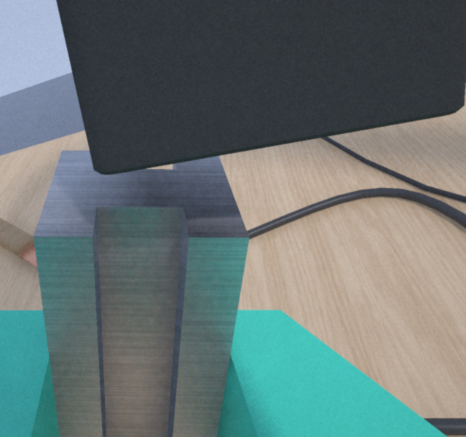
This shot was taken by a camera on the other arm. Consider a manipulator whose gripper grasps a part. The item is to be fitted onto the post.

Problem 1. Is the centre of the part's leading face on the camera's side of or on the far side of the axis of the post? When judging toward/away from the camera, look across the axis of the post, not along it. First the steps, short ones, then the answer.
Leading end at (239, 117), post at (139, 186)
Gap along the axis ≈ 6.4 mm
Pushed straight on, it lands at (231, 184)
Its miss has a component of 7.4 px away from the camera
Scale that way ≈ 5.07 px/mm
Offset = 7.4 / 5.07 = 1.5 mm
Answer: Far side
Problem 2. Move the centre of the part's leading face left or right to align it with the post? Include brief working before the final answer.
Leading end at (239, 117), post at (139, 186)
Gap along the axis ≈ 6.4 mm
Pushed straight on, it lands at (231, 184)
Its miss has a component of 91.3 px right
Scale that way ≈ 11.05 px/mm
Offset = 91.3 / 11.05 = 8.3 mm
Answer: Left
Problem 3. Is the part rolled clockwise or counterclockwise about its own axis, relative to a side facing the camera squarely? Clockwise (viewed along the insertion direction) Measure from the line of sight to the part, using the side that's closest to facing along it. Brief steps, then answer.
Across its leading end, its midline runs from (106, 142) to (384, 90)
Square to the camera, that would run from (109, 138) to (393, 93)
So it's rolled about 9° counterclockwise
Answer: Counterclockwise
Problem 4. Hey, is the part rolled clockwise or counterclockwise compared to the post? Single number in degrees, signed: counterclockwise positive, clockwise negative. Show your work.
Across its leading end, its midline runs from (106, 142) to (384, 90)
Matched to the post, that would run from (106, 142) to (383, 90)
So it's rolled about 0°
Answer: 0
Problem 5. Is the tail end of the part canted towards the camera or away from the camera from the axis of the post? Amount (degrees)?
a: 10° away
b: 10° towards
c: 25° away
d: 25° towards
a
